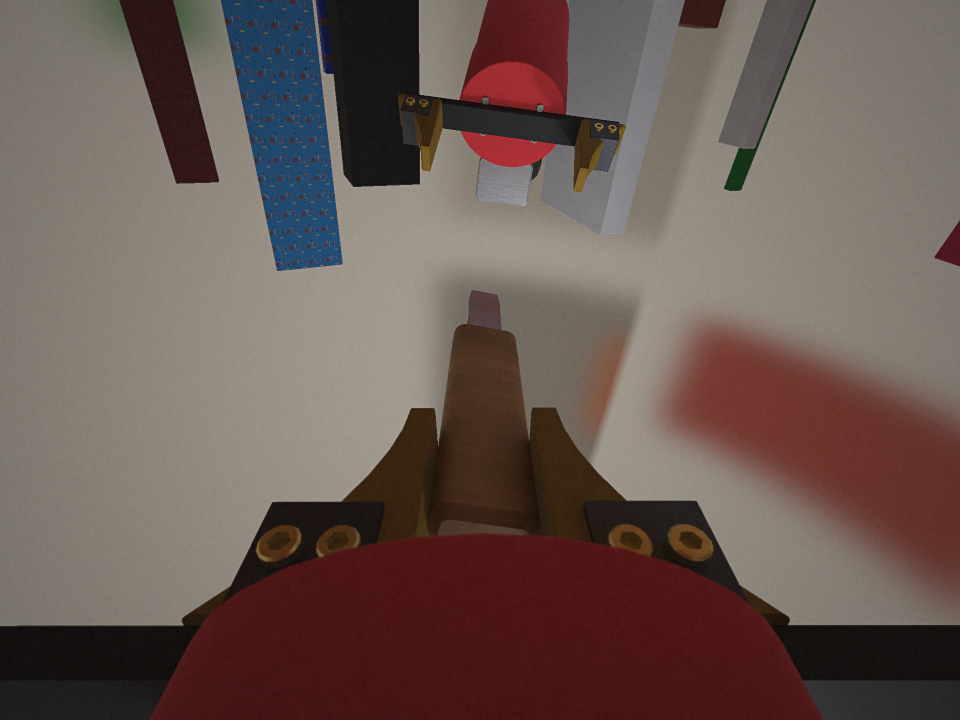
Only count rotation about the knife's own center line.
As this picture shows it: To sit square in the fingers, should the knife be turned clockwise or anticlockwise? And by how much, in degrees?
Anticlockwise, 12°
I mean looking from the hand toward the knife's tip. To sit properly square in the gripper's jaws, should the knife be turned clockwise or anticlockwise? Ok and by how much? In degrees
Anticlockwise, 12°
